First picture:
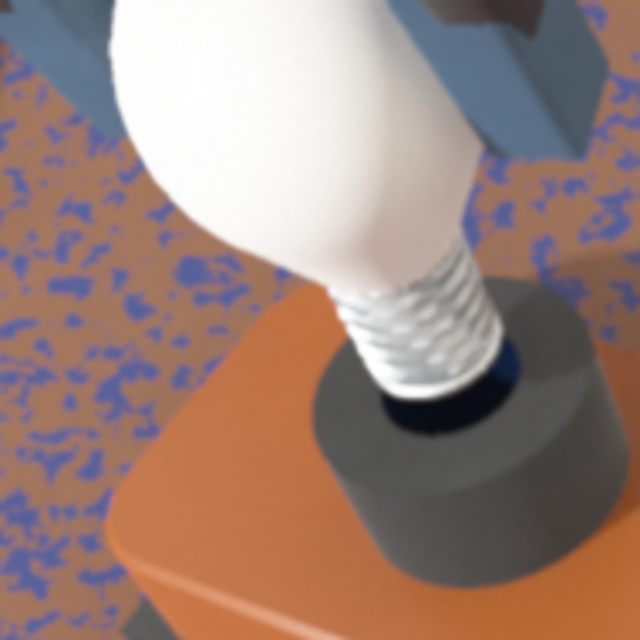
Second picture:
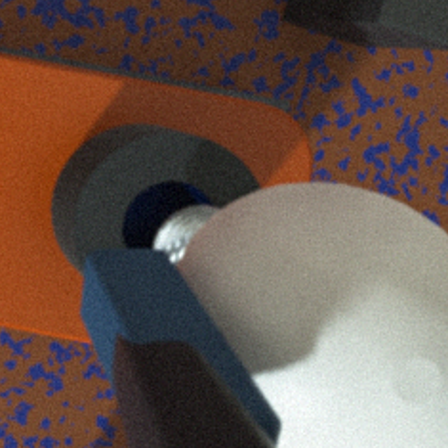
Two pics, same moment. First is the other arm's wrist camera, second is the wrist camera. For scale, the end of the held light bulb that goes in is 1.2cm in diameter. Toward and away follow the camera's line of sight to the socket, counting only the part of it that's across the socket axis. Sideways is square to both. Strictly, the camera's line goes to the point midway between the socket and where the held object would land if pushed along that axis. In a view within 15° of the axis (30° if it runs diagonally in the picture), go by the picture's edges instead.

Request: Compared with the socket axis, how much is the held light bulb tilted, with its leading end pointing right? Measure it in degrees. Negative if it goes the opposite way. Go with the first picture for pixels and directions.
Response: 0
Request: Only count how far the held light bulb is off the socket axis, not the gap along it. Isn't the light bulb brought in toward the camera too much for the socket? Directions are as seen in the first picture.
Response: Yes
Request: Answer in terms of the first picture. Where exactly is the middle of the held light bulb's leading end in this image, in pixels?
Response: (437, 349)
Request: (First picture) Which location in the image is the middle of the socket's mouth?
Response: (450, 381)
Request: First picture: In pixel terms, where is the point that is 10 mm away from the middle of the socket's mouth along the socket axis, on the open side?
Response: (410, 296)
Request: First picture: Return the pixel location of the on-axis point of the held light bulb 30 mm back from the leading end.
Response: (293, 42)
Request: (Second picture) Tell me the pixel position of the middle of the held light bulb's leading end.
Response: (198, 249)
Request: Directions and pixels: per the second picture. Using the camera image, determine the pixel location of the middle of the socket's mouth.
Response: (170, 228)
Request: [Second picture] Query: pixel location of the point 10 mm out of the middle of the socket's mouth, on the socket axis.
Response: (202, 247)
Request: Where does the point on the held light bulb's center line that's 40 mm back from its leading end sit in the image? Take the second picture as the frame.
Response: (411, 378)
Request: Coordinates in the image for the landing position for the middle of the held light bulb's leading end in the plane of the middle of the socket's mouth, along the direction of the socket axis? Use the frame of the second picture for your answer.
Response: (181, 239)
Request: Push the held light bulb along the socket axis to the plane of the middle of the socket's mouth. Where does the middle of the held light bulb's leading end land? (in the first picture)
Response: (458, 394)
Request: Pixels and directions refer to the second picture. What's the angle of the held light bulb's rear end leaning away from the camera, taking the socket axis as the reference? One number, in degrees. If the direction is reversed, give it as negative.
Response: 0
